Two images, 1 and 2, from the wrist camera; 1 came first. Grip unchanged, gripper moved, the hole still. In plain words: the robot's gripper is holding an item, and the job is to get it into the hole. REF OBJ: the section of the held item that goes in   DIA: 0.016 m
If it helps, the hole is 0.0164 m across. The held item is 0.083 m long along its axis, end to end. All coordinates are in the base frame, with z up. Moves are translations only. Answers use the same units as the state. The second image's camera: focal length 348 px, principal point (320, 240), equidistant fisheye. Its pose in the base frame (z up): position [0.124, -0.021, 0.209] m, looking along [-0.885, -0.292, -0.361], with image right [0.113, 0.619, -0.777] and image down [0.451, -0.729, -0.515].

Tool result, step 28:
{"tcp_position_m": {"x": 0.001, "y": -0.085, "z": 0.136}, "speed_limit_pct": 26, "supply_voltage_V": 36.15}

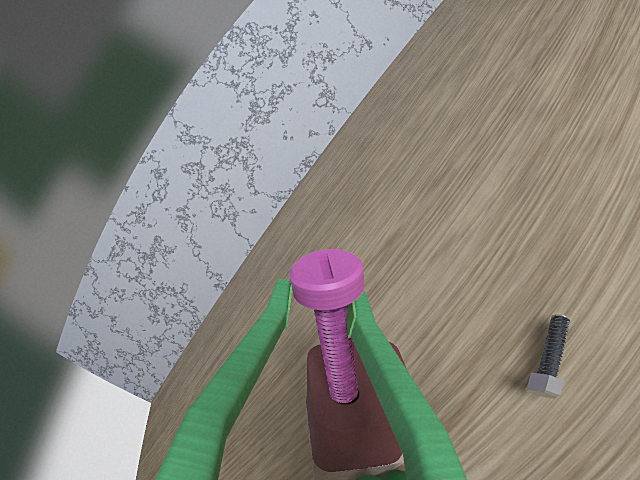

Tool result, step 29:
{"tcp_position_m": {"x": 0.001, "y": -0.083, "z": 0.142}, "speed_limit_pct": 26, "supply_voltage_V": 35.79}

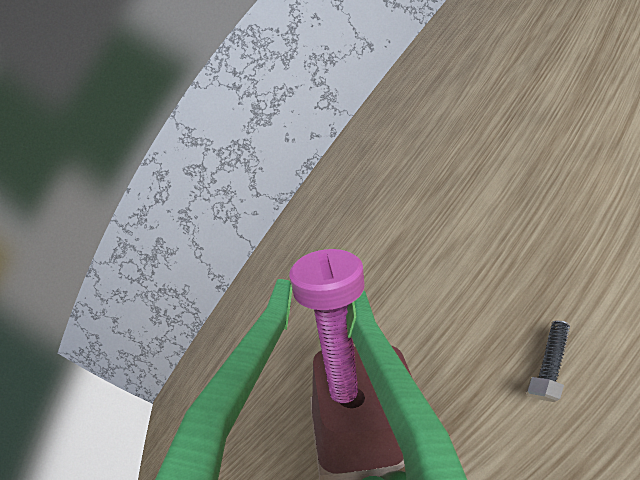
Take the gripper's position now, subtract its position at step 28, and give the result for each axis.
{"x": 0.000, "y": 0.002, "z": 0.006}

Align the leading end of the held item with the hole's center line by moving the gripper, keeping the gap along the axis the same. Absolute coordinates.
{"x": -0.002, "y": -0.080, "z": 0.138}

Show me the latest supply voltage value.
35.79 V

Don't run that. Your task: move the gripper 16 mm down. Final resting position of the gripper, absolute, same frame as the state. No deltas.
{"x": 0.001, "y": -0.083, "z": 0.126}
